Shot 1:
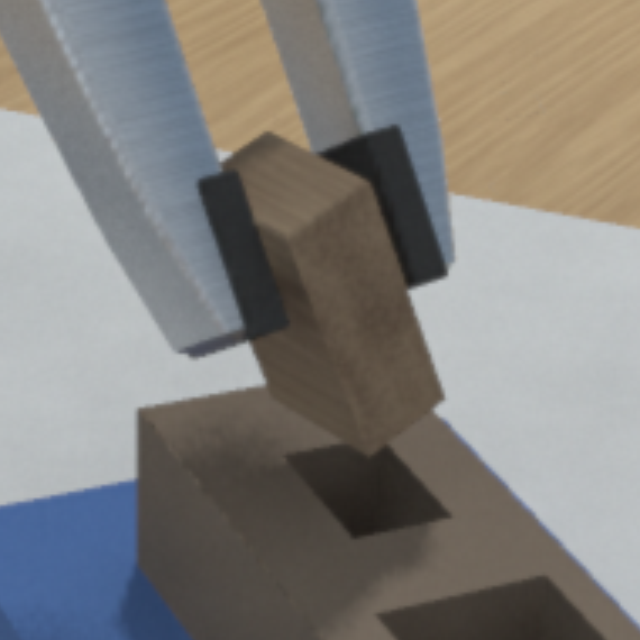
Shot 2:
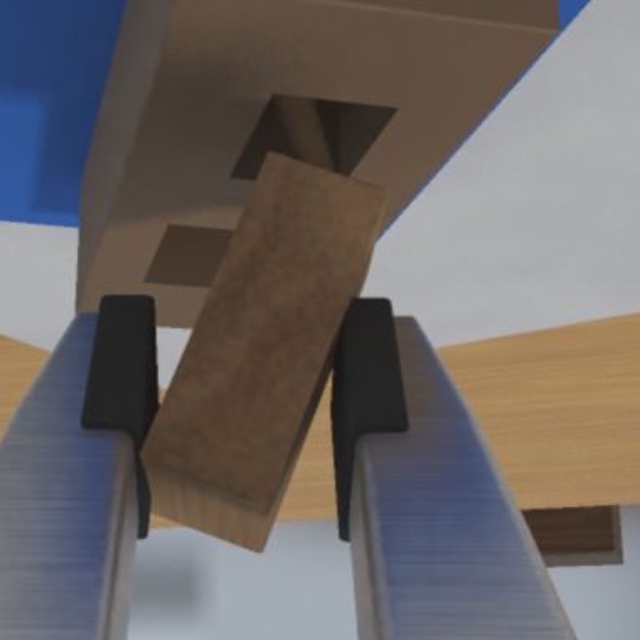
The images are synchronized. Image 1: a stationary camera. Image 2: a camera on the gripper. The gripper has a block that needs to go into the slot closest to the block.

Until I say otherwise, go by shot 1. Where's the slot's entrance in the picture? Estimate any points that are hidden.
(366, 485)
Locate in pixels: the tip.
(358, 400)
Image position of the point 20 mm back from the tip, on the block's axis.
(315, 285)
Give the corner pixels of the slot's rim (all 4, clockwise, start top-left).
(282, 454), (379, 435), (453, 517), (353, 539)
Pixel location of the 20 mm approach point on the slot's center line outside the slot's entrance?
(374, 356)
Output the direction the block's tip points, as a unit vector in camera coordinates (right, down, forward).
[0.20, 0.74, 0.64]
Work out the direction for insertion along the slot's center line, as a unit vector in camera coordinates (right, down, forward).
[-0.11, 0.86, 0.50]
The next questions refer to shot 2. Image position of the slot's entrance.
(308, 145)
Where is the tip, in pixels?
(322, 215)
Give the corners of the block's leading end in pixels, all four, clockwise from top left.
(269, 148), (390, 188), (367, 275), (263, 238)
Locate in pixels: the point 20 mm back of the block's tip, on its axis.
(260, 368)
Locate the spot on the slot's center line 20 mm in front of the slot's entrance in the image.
(309, 303)
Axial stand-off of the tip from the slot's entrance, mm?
11 mm
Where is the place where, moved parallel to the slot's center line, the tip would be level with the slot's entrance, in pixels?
(321, 129)
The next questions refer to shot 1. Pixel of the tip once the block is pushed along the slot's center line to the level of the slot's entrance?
(355, 469)
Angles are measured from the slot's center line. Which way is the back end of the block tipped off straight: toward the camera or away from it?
The back end is tipped toward the camera.
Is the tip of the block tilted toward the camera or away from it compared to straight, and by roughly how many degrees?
Away from the camera, 9.6°
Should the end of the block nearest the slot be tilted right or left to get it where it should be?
left
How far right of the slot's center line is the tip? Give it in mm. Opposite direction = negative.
-2
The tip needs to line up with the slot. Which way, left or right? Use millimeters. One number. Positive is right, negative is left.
2
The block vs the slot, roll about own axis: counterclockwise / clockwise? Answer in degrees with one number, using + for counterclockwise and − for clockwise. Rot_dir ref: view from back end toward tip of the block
12.7
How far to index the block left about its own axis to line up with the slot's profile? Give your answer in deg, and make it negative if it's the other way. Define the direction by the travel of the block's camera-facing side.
12.7
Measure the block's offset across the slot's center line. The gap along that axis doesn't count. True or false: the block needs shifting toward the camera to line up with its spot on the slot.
True
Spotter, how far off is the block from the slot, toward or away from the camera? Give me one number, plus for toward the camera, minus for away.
-4 mm
